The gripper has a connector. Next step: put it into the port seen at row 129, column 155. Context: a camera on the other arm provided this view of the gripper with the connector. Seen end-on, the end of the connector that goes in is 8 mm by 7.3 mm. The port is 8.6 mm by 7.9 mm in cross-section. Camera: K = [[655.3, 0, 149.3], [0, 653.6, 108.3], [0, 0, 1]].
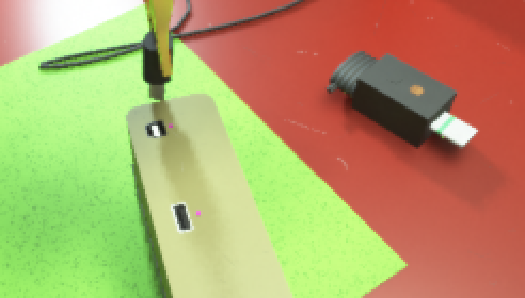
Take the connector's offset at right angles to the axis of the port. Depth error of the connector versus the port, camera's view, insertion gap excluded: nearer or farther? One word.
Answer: farther
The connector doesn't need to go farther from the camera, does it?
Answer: No, it doesn't.
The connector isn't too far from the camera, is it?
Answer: Yes, it is.
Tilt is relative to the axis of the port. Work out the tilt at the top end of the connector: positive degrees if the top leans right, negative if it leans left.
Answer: +6°
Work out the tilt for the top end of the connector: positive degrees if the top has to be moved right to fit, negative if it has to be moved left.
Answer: -6°
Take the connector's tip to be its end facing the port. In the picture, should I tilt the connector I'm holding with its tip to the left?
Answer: No
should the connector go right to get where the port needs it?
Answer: no
